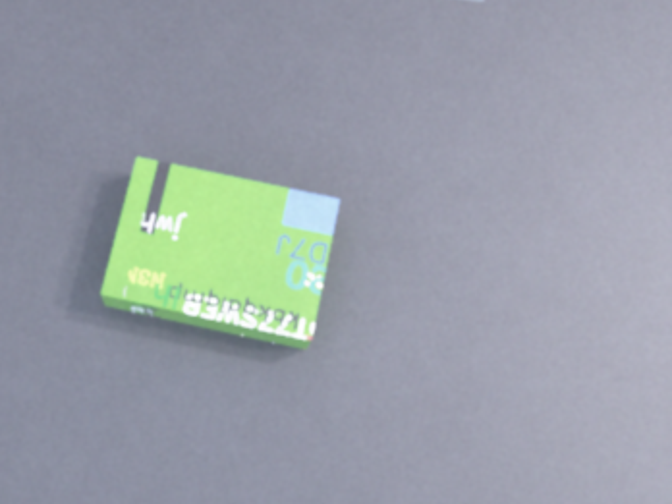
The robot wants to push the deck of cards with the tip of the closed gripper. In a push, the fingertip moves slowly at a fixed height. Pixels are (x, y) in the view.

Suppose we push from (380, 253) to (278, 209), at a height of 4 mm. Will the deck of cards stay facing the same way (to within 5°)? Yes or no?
No
